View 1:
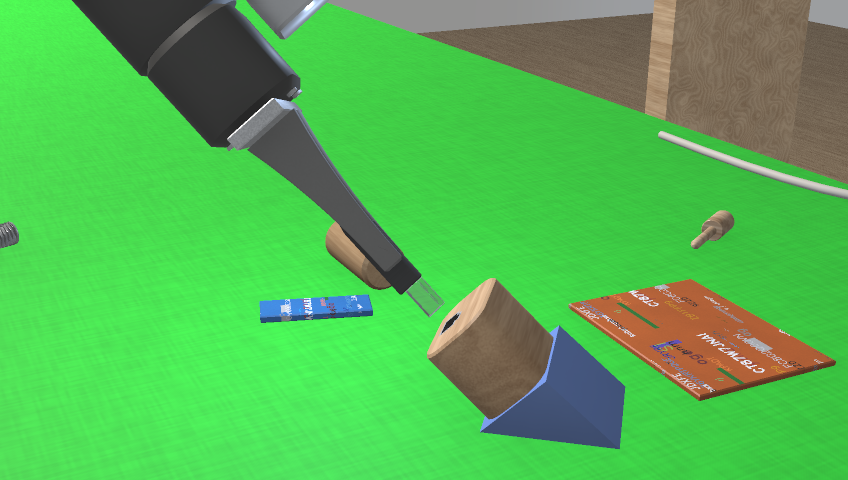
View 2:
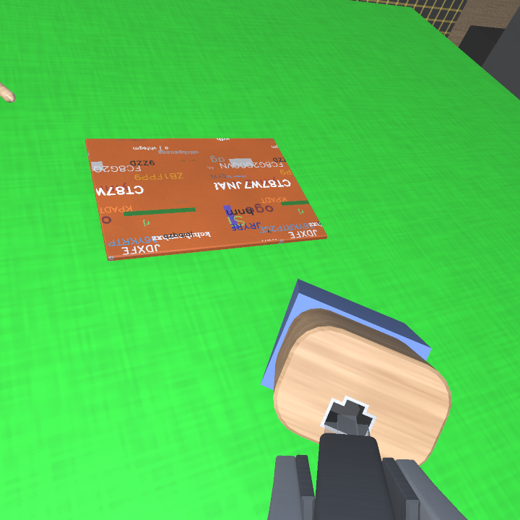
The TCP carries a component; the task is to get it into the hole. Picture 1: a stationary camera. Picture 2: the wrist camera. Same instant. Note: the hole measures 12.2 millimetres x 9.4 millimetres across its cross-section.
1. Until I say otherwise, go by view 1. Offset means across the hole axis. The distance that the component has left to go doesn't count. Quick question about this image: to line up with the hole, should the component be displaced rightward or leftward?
It should be displaced rightward.
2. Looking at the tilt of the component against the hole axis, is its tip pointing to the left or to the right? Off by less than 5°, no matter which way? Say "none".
none
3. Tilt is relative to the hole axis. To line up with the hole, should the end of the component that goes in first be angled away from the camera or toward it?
away
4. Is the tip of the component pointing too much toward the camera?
Yes
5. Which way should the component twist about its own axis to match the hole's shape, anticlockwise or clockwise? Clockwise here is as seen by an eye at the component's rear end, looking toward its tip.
Clockwise
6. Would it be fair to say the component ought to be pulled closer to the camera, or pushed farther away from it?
pulled
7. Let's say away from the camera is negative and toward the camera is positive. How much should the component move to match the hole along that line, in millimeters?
+2 mm
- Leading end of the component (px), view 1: (435, 311)
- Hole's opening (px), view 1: (449, 323)
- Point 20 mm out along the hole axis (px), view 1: (416, 290)
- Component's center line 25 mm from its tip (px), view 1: (395, 268)
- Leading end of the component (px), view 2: (346, 434)
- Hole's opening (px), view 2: (348, 421)
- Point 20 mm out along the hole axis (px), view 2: (359, 452)
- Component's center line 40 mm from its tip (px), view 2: (352, 515)
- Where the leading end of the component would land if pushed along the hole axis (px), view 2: (342, 423)
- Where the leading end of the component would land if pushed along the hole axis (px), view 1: (447, 324)
